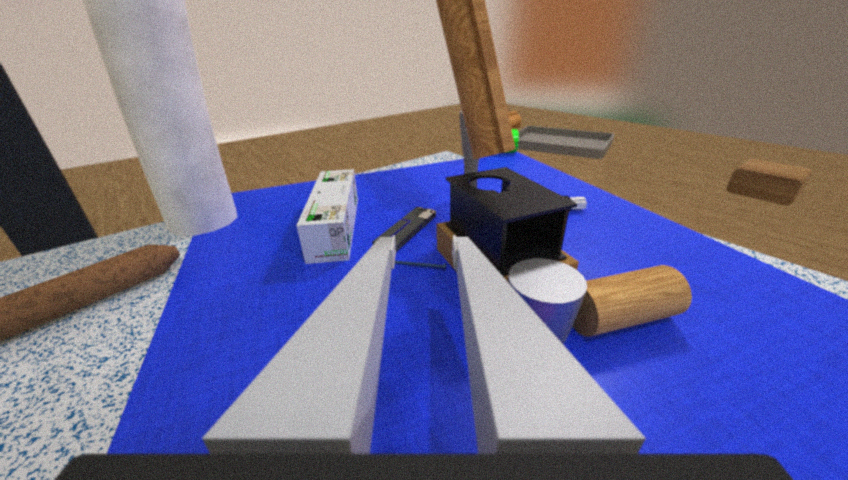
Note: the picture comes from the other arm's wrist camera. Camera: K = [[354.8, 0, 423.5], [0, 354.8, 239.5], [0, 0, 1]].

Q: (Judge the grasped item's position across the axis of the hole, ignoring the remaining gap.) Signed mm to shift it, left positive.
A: 1.7 mm

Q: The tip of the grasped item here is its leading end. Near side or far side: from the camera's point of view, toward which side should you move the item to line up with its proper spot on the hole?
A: Far side

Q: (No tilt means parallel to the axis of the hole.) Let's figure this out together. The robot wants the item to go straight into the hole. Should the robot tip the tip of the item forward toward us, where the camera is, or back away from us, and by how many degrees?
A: Back away from us, 13 degrees.

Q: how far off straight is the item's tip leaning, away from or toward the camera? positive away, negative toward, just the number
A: -13°

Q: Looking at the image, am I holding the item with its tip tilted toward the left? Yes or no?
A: No
